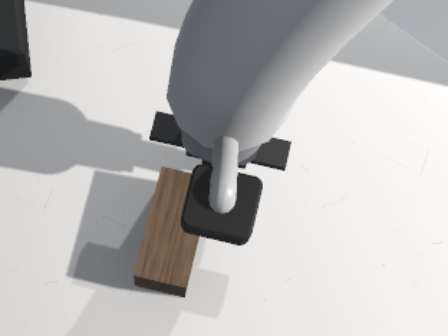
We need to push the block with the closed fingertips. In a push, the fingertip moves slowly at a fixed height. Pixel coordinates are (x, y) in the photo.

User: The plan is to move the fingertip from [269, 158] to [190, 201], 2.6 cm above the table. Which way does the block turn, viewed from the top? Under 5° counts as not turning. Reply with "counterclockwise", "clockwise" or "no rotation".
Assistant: counterclockwise

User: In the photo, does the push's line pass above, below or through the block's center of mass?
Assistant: Above it

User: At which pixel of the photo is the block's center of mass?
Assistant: [173, 232]

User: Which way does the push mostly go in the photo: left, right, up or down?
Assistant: left
